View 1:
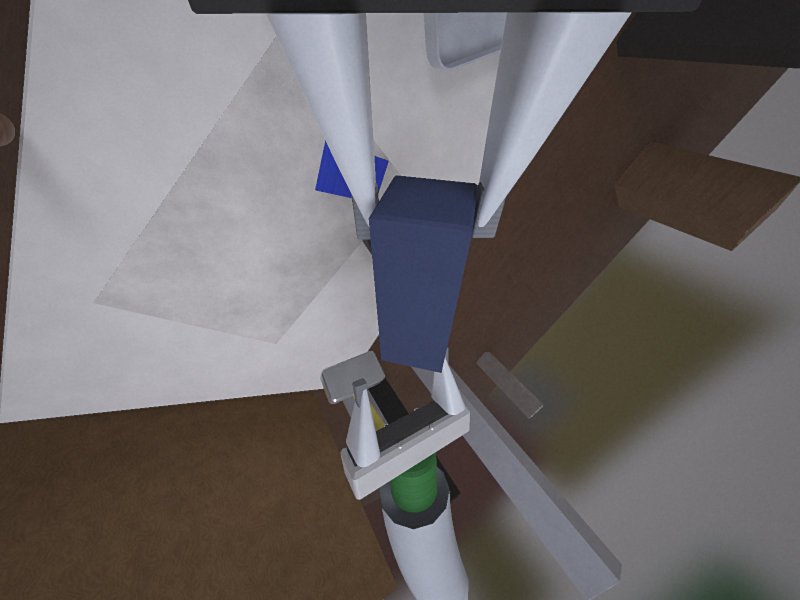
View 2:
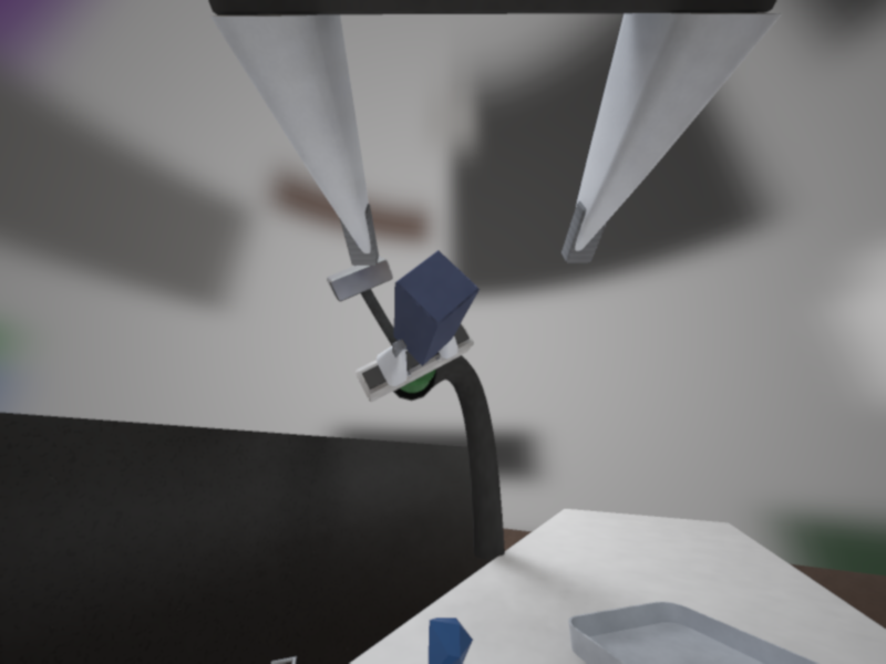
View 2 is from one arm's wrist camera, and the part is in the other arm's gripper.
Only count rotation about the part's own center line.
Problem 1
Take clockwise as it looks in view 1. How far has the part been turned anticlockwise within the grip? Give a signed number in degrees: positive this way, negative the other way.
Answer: -15
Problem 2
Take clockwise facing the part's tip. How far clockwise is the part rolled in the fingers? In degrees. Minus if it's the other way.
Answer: -15
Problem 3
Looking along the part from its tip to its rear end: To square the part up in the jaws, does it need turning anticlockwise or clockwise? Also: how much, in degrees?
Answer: 15 degrees clockwise
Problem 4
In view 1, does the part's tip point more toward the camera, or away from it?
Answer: Away
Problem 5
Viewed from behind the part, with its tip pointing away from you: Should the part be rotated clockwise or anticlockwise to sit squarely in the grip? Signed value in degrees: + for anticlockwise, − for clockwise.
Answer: 15
